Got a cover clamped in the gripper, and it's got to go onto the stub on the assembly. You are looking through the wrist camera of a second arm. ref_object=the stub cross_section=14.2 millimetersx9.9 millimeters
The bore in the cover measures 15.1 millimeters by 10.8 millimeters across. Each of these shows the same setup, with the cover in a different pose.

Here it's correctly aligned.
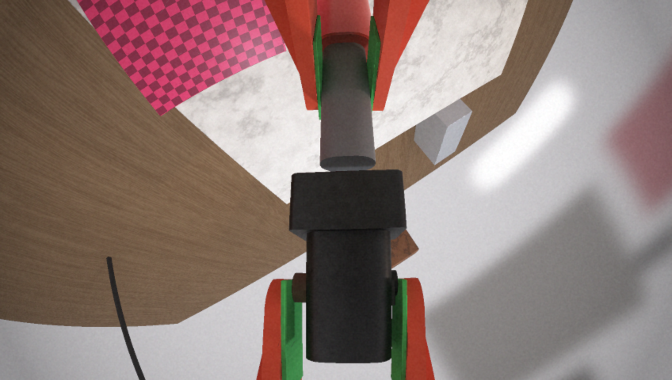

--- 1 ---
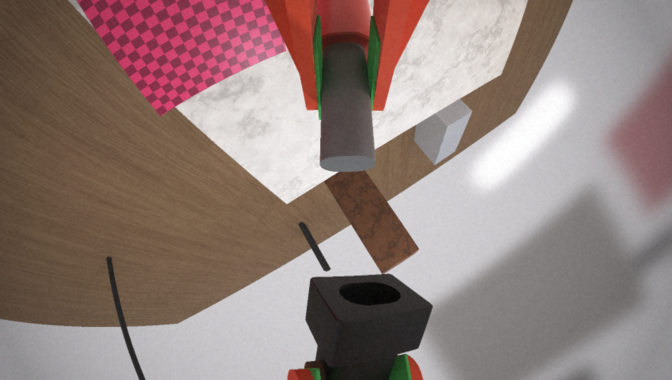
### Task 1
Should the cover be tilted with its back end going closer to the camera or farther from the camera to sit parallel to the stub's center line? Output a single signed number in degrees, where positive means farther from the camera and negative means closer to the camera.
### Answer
-23

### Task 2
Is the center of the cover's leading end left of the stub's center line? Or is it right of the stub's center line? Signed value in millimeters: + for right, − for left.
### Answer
+4.9

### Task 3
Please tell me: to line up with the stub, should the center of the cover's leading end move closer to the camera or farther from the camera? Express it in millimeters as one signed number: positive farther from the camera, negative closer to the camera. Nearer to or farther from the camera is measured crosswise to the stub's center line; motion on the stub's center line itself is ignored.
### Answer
-1.5

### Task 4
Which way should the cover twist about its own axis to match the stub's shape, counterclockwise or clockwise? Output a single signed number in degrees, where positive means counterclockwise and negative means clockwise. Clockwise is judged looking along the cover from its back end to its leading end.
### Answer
+28
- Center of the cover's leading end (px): [370, 292]
